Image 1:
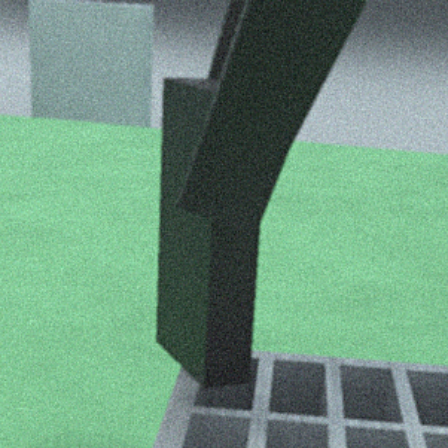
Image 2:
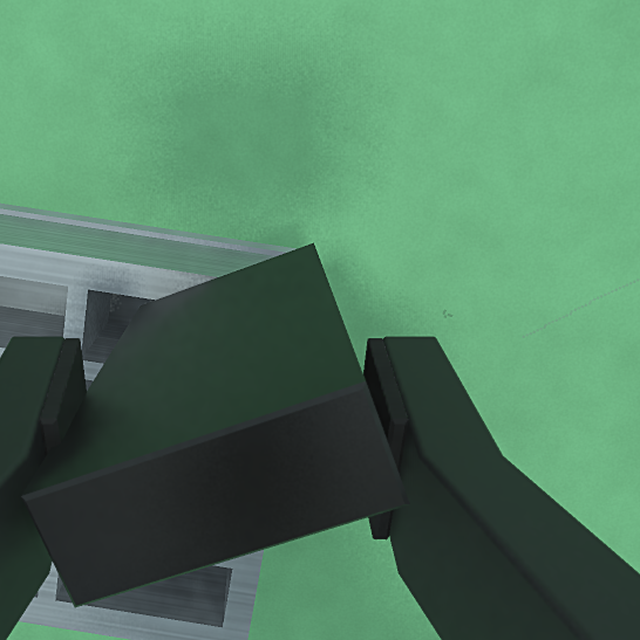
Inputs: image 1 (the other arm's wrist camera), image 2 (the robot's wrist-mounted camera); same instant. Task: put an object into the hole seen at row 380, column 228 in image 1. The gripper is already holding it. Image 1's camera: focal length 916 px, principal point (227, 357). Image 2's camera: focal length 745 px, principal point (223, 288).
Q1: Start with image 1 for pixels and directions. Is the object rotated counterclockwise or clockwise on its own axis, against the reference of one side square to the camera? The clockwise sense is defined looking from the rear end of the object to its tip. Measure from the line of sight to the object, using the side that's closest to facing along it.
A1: Counterclockwise
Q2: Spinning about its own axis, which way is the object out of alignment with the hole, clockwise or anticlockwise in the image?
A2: It's out anticlockwise.
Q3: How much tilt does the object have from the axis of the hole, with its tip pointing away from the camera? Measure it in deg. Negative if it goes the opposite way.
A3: 0
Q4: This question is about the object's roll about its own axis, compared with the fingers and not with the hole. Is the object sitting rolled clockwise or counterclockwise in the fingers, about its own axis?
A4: Counterclockwise
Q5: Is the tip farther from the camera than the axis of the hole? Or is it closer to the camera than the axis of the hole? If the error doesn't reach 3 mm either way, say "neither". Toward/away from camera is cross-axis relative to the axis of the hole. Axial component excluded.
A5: Farther
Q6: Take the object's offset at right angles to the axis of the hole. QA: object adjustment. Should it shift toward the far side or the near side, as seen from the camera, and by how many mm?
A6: Near side, 12.7 mm
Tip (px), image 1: (200, 362)
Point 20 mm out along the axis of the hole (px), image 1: (232, 315)
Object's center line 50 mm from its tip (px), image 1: (208, 199)
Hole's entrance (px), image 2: (176, 339)
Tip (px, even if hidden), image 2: (238, 305)
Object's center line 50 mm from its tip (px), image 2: (226, 392)
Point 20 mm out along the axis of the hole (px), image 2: (164, 371)
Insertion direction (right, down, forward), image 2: [0.05, -0.23, 0.97]
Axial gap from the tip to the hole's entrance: 0.0002 m
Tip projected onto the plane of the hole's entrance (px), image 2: (238, 305)
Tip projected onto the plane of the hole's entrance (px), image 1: (200, 362)
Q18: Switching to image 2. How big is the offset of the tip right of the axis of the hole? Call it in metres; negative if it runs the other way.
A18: +0.0109
